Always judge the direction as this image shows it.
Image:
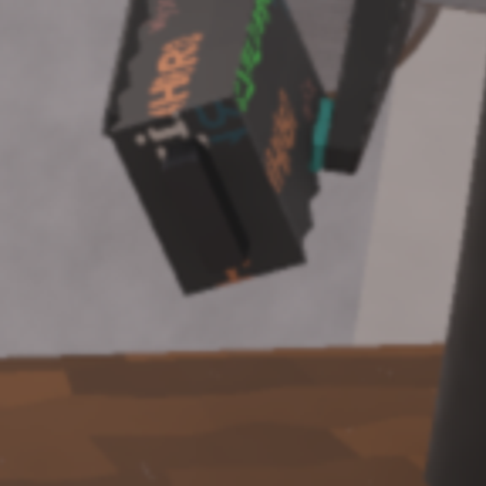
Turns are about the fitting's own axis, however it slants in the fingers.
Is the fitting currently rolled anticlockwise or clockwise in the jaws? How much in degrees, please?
Anticlockwise, 28 degrees
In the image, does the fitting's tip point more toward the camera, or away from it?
Toward
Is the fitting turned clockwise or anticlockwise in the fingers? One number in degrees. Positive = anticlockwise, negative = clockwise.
28
